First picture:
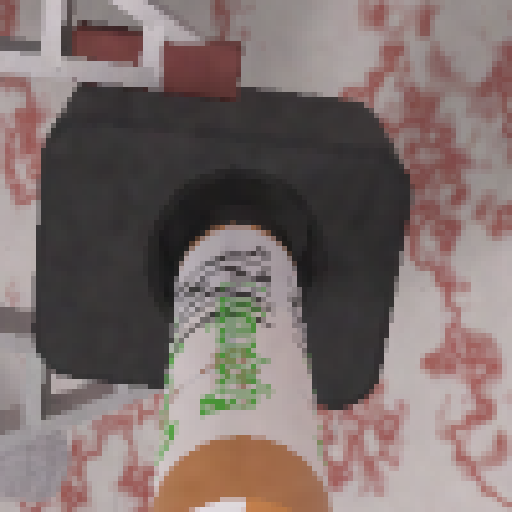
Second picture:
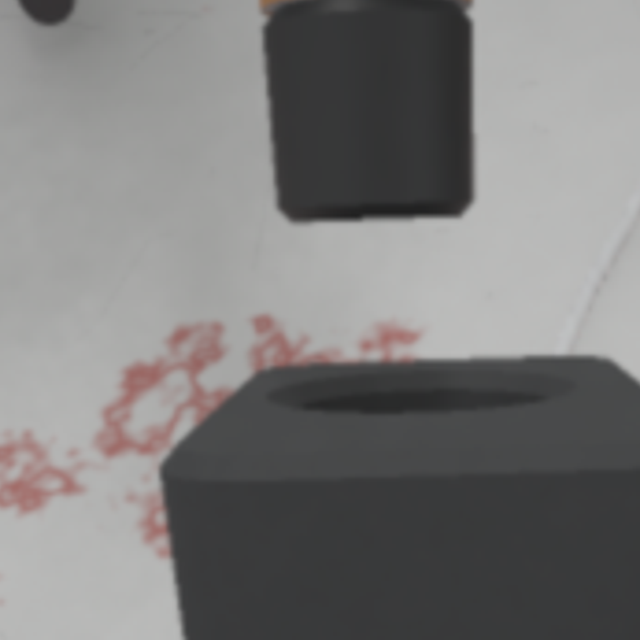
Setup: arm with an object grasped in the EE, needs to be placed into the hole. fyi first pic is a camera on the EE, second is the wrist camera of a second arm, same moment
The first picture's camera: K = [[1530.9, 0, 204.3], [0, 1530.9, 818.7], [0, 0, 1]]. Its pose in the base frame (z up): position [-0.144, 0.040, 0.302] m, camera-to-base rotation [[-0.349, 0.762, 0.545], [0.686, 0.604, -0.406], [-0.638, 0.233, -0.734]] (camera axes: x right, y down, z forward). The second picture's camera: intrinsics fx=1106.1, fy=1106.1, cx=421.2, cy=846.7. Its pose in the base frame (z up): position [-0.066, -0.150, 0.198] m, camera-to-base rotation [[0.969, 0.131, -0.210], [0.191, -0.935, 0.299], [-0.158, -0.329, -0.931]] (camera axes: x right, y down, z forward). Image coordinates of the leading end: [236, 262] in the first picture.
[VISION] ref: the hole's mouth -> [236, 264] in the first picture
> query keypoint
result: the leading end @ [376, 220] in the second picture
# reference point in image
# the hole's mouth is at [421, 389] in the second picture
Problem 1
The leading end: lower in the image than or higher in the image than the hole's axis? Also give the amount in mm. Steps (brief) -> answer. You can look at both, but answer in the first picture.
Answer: Leading end at [236, 262], hole at [236, 264]
Gap along the axis ≈ 11.9 mm
Pushed straight in, it lands at [236, 241]
Its miss has a component of 22.6 px toward the top of the picture
Scale that way ≈ 7.59 px/mm
Offset = 22.6 / 7.59 = 3.0 mm
Answer: 3.0 mm higher
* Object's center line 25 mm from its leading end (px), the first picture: [237, 313]
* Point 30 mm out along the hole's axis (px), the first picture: [237, 323]
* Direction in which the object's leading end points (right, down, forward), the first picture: [0.01, -0.54, 0.84]
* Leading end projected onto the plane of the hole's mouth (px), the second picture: [384, 390]

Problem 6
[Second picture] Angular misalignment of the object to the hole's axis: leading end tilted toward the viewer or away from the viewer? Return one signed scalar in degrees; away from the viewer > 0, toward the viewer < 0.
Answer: 0
